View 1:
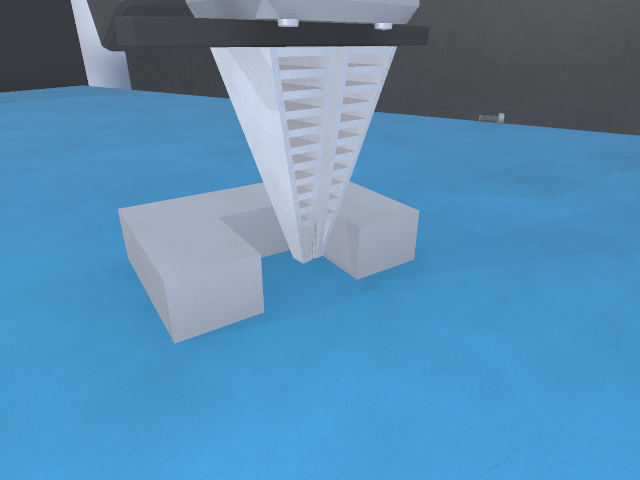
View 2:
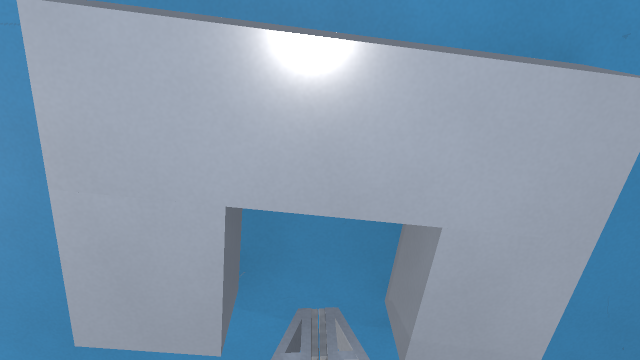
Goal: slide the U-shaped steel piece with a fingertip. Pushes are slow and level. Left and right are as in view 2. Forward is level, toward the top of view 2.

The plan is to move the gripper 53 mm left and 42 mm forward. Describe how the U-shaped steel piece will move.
It slides, and turns clockwise by about 40° (seen from above).

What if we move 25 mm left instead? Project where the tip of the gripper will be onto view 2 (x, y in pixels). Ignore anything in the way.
(210, 318)

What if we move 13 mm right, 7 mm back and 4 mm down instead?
(369, 326)
